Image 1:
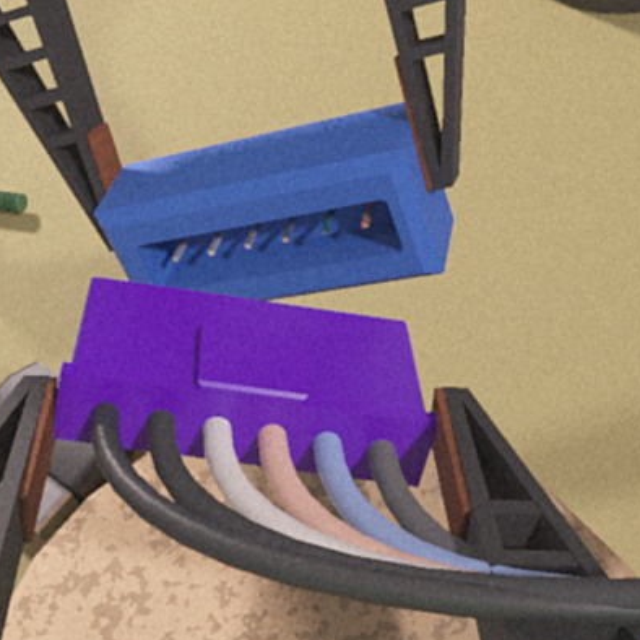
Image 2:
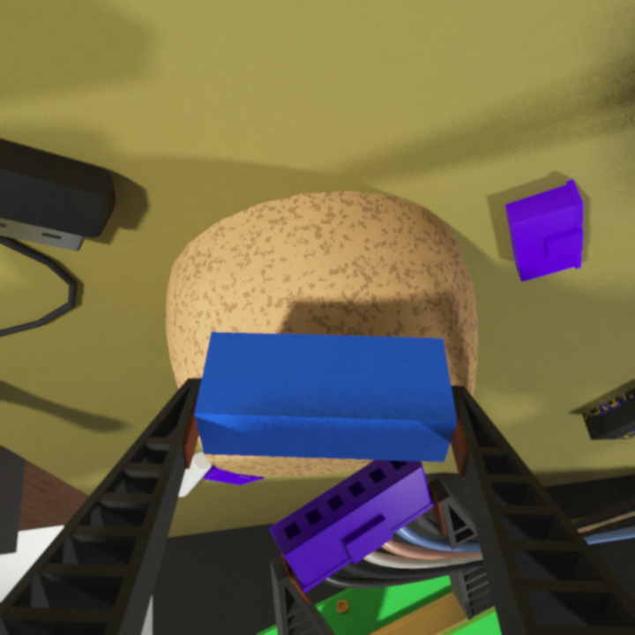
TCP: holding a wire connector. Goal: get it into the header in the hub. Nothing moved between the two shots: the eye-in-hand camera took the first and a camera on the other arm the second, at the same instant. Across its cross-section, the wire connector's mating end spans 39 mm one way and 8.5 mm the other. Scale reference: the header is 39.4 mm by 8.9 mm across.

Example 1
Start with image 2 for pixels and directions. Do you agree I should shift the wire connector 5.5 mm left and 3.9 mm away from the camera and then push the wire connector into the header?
No. Tilt the wire connector's rear end 15° left, pivoting on its leading end. Turn it 30° counterclockwise, as seen from its rear end. Then make that move, and push it straight in.
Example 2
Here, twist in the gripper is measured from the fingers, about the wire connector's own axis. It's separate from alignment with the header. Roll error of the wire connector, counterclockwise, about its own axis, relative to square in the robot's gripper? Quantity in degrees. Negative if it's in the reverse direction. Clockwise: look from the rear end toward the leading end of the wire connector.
-8
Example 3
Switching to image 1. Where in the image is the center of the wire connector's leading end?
(245, 326)
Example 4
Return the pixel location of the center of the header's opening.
(264, 249)
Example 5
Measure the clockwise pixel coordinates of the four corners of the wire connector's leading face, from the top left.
(90, 274), (408, 319), (392, 375), (84, 332)
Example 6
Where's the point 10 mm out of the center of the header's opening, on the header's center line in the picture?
(247, 290)
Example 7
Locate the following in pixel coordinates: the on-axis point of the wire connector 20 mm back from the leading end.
(244, 429)
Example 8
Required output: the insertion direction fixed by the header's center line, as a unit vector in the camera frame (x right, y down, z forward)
[0.26, -0.59, 0.76]
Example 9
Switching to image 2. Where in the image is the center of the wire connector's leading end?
(346, 495)
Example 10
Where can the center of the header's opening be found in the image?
(327, 421)
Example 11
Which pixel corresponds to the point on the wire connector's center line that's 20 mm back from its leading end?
(362, 533)
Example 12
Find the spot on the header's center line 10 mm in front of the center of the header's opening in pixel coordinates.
(325, 447)
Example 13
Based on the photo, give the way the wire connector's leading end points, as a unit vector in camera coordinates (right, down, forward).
[-0.25, -0.69, -0.68]
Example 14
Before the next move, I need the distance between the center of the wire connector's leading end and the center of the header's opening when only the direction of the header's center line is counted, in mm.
24.2 mm
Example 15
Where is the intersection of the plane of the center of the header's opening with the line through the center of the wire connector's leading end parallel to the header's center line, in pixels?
(352, 439)
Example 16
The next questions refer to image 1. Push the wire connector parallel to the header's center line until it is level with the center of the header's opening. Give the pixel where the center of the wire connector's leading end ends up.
(287, 218)
